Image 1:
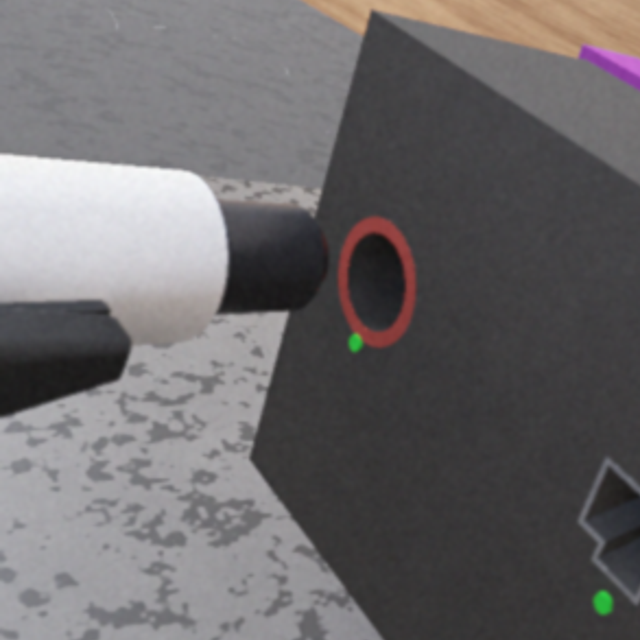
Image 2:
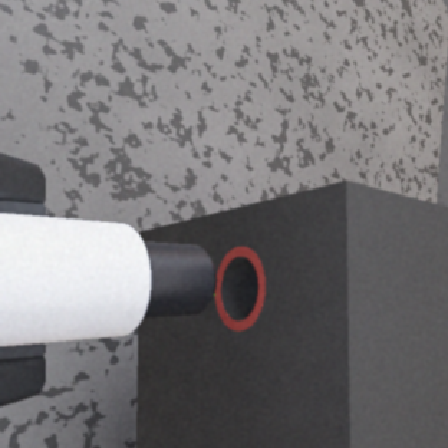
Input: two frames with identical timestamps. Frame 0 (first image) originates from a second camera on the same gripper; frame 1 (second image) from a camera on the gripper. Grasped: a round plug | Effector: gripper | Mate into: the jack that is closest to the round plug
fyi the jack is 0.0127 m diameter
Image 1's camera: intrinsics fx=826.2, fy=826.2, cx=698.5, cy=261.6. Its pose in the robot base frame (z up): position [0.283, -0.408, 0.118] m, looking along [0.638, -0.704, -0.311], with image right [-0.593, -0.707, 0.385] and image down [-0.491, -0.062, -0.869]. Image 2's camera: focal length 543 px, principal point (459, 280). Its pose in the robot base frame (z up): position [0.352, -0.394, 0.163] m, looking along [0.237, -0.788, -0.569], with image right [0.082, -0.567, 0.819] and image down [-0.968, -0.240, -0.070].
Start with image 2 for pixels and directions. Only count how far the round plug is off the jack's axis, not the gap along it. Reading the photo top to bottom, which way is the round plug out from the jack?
Toward the top
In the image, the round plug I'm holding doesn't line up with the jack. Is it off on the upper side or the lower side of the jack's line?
upper
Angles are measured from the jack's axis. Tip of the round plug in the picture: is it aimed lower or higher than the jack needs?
higher
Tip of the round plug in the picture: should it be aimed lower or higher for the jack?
lower
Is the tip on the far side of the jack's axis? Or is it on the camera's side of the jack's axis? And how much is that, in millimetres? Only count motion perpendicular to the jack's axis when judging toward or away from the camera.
3.2 mm to the camera's side
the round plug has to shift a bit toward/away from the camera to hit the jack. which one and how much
away, 3.2 mm
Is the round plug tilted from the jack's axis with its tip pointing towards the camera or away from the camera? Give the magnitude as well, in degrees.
4° away
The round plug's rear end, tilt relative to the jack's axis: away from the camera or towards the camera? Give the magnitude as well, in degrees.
4° towards
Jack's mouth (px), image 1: (375, 282)
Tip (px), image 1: (305, 257)
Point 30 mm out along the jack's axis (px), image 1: (96, 299)
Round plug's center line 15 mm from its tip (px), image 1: (168, 257)
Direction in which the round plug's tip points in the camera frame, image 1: [0.51, 0.00, 0.86]
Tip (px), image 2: (201, 279)
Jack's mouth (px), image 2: (239, 288)
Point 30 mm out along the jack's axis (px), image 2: (56, 281)
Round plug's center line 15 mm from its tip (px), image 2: (111, 279)
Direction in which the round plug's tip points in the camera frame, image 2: [0.51, 0.00, 0.86]
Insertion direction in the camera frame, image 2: [0.57, 0.05, 0.82]
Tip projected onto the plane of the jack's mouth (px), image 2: (249, 282)
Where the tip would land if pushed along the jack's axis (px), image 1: (378, 255)
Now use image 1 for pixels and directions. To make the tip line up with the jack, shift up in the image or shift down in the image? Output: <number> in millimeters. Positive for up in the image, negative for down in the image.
-3.3
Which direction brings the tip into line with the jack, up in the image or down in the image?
Down
